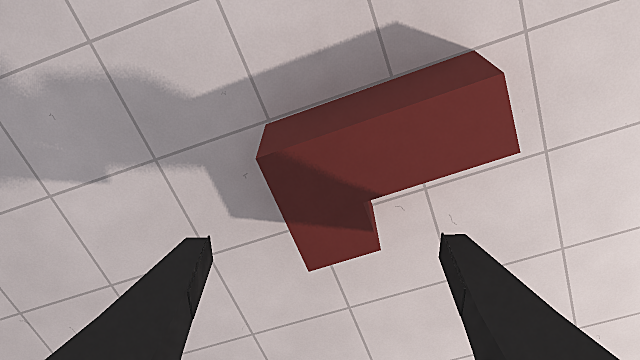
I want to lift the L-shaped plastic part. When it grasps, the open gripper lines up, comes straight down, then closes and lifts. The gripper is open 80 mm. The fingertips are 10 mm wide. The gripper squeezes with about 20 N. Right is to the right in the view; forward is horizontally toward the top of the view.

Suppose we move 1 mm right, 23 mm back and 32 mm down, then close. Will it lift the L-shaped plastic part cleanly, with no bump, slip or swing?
No.

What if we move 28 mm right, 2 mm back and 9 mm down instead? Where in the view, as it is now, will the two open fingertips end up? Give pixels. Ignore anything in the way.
[292, 239] and [509, 236]

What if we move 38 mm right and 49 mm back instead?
[320, 351] and [523, 349]
